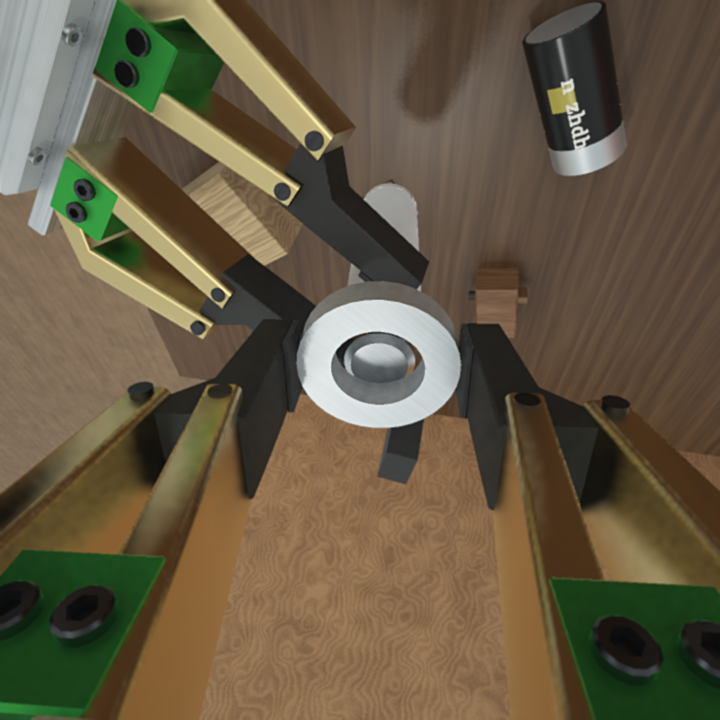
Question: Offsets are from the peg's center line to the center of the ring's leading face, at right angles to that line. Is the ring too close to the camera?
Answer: Yes.
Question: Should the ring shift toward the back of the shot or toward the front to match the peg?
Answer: Toward the back
